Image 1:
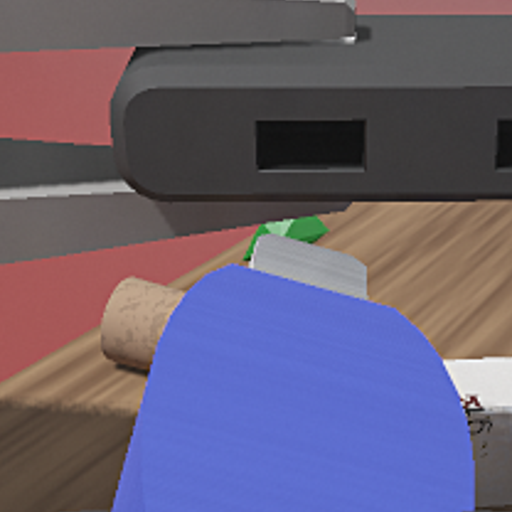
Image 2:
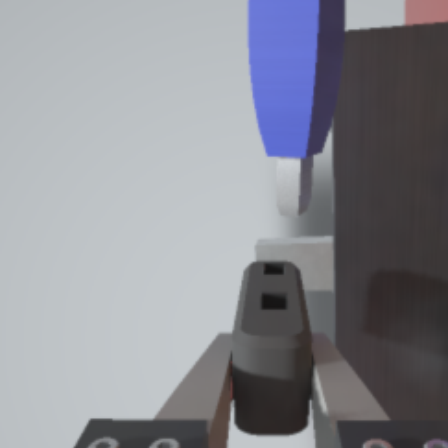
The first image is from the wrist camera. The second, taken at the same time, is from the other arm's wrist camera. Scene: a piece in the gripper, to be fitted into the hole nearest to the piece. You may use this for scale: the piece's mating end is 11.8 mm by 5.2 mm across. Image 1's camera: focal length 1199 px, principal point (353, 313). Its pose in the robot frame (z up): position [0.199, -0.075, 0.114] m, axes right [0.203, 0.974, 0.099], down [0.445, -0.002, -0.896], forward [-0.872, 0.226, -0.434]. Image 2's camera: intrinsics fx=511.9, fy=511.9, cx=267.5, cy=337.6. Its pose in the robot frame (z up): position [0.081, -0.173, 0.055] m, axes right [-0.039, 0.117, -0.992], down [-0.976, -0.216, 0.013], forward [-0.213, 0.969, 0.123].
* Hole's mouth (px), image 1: (311, 146)
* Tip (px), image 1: (306, 259)
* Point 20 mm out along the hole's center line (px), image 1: (307, 216)
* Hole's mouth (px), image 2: (274, 300)
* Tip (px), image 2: (293, 213)
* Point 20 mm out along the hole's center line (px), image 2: (275, 219)
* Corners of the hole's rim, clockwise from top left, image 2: (262, 292), (286, 292), (287, 309), (261, 309)
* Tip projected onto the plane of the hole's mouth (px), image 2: (292, 300)
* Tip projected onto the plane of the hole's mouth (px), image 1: (310, 180)

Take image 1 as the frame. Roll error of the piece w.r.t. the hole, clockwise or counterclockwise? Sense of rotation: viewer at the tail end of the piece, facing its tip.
Clockwise

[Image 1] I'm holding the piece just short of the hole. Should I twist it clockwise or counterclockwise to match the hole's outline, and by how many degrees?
Counterclockwise, 18 degrees.

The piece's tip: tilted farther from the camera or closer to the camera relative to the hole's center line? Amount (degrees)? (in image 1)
1 degree closer

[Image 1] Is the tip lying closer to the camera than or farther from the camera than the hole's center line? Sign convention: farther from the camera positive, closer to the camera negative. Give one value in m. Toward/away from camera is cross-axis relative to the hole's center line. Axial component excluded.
+0.0044

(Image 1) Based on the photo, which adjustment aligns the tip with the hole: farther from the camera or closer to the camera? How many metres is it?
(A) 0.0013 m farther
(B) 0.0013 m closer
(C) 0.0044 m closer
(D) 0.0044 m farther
C

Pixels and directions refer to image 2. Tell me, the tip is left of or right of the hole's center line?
Right

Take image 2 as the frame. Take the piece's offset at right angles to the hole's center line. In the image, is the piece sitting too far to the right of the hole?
Yes
